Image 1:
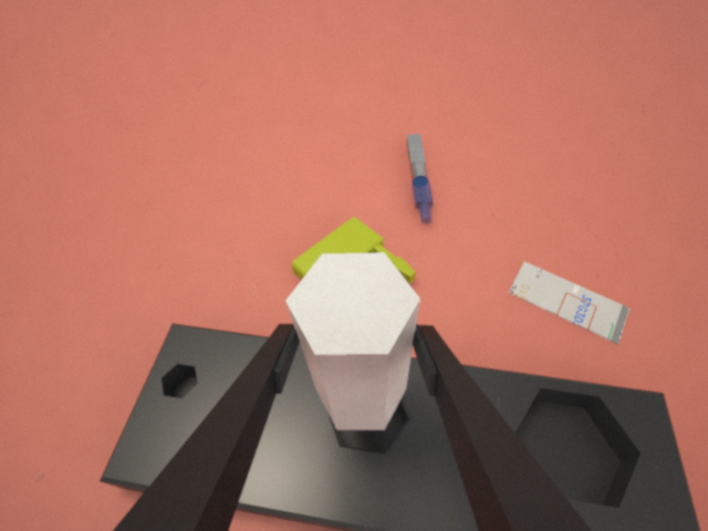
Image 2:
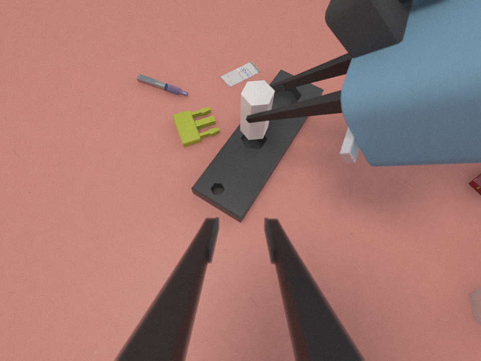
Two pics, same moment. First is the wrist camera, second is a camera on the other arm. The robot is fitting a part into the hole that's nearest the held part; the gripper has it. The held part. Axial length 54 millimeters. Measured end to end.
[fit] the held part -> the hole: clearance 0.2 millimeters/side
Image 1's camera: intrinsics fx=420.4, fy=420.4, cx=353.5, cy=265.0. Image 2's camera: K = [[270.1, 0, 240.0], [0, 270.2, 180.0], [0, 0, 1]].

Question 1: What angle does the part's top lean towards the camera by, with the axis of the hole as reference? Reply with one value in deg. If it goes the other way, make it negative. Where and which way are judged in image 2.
1

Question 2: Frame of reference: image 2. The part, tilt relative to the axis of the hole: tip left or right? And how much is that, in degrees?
Right, 1°

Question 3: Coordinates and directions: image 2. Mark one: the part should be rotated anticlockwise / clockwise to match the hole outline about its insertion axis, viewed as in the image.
clockwise

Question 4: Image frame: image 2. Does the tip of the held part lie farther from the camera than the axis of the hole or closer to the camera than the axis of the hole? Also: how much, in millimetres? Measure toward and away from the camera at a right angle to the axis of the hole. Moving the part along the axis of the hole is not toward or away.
Closer, 2 mm

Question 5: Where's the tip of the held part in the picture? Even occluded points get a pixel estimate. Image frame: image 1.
(360,389)

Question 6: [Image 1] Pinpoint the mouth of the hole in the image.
(367,410)

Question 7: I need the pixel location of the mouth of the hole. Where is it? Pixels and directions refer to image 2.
(253,137)

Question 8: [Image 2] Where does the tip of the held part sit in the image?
(254,128)

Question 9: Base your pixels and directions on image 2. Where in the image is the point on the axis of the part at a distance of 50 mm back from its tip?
(257,95)

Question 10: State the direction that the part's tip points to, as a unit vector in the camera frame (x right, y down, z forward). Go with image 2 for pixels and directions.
[-0.01, 0.37, 0.93]

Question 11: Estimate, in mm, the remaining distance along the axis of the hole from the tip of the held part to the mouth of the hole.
20 mm

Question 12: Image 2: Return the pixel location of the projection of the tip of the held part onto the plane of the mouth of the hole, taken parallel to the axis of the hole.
(252,139)

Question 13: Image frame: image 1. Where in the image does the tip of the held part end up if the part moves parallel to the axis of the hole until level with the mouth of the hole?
(361,409)

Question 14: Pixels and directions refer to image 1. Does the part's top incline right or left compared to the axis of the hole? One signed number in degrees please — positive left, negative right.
1

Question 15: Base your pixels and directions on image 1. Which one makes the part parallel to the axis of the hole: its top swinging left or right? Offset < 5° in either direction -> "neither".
neither
